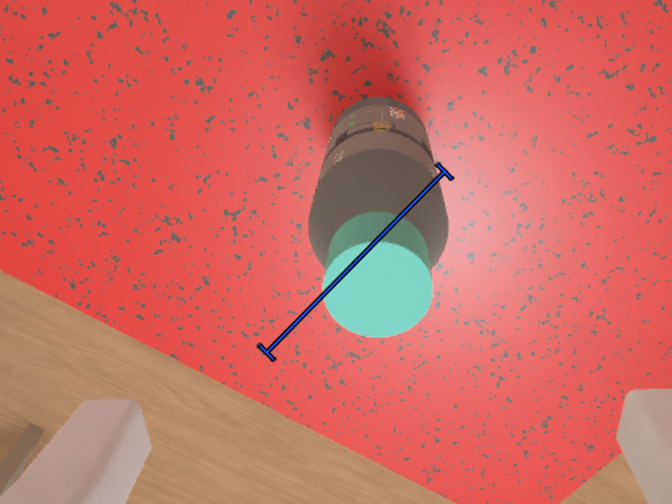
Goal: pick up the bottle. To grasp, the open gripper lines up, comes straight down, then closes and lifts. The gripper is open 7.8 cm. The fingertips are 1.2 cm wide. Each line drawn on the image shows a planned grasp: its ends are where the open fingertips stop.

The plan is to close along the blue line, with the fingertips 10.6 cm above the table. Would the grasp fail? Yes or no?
No
